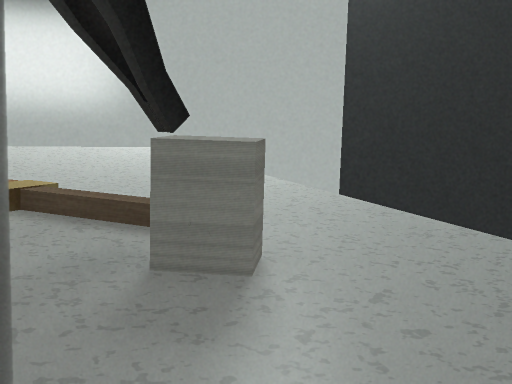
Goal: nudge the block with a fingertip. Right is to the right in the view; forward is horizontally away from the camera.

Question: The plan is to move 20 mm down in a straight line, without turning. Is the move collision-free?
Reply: Yes
